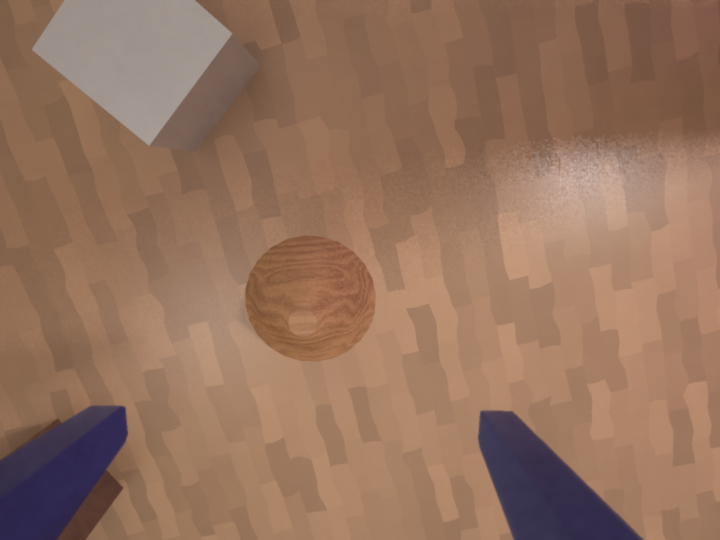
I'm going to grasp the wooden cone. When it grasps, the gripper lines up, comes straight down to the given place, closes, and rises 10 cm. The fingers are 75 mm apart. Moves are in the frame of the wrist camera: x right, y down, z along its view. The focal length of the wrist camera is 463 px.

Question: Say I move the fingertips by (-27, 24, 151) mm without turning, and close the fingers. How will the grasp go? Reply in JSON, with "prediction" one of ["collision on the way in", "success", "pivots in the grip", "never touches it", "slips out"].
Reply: {"prediction": "never touches it"}

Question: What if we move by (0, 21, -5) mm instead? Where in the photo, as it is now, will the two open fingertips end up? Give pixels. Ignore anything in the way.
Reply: (115, 531) and (484, 534)
